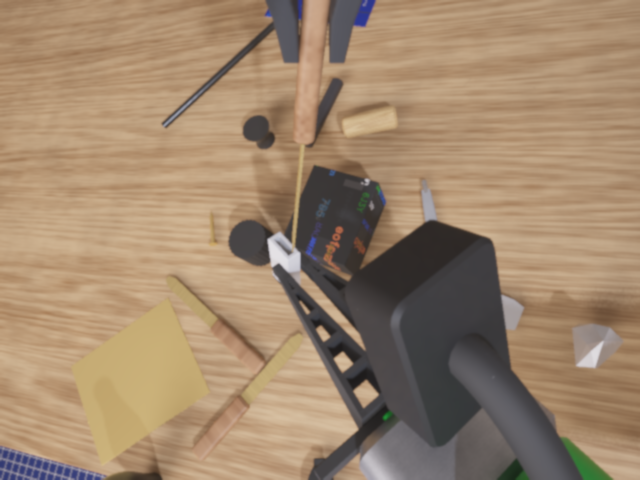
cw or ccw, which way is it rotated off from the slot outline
cw

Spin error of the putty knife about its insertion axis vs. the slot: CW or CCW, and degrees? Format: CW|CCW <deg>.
CW 39.8

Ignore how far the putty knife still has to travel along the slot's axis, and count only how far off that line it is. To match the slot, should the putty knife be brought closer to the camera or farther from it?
Farther

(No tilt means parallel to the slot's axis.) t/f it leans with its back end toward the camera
false

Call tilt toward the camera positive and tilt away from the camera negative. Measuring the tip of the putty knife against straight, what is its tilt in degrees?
+8.0°

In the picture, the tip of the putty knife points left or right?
left

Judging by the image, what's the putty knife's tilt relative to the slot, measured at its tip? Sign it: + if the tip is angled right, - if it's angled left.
-5.3°

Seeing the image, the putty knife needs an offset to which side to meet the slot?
The left

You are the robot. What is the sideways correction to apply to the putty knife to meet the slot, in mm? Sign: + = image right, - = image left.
-5 mm

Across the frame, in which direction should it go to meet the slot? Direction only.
left
